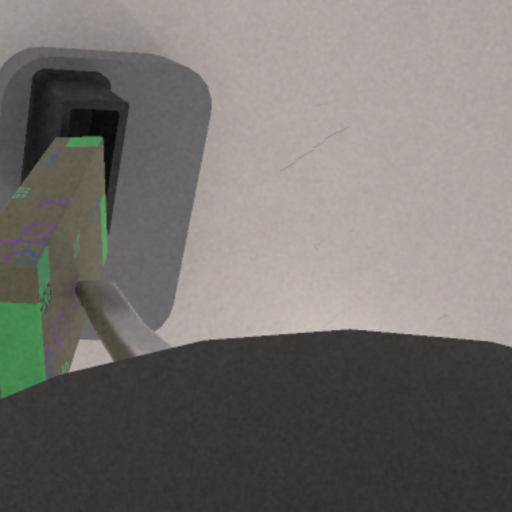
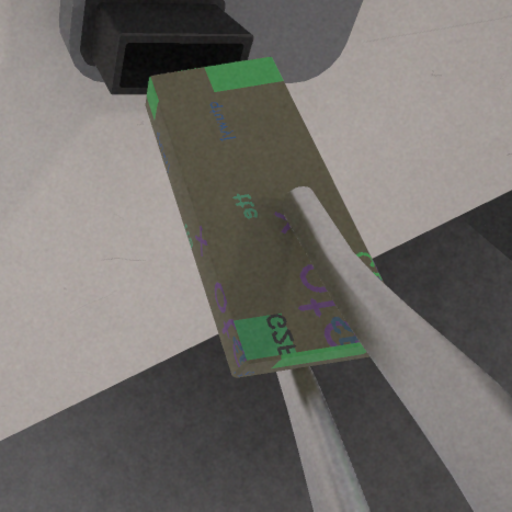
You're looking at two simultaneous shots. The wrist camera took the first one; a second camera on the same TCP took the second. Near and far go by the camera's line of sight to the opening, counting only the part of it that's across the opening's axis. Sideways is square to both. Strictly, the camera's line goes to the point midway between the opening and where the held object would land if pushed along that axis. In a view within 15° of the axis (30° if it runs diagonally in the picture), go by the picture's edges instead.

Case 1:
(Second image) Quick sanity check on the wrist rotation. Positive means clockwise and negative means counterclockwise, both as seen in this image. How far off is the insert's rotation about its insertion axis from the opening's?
-10°

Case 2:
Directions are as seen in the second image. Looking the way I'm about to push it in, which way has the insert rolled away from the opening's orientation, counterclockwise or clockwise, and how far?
Counterclockwise, 10°.

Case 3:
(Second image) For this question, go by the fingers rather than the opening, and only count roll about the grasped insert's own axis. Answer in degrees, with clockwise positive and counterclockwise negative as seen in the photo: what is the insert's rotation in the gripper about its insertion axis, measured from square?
-8°

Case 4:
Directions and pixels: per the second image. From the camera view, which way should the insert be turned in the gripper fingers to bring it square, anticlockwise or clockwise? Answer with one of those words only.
clockwise

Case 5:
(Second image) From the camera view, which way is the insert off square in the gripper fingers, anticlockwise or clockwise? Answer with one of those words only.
anticlockwise

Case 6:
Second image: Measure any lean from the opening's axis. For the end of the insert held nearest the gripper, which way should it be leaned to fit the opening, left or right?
right

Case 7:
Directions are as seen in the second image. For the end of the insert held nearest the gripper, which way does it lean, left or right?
left

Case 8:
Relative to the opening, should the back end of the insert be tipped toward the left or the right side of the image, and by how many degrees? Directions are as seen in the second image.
Toward the right side, 14 degrees

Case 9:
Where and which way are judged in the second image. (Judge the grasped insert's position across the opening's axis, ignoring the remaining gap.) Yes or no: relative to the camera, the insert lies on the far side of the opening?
Yes

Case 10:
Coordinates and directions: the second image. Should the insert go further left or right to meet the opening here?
left

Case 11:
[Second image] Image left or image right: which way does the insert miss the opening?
Image right

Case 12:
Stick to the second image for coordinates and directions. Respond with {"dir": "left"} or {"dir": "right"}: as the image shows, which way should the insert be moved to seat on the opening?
{"dir": "left"}

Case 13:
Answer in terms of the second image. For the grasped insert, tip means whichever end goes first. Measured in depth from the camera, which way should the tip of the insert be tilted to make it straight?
Away from the camera

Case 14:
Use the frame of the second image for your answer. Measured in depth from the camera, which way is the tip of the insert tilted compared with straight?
Toward the camera

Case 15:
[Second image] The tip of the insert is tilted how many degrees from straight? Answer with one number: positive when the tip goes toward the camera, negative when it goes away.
+18°
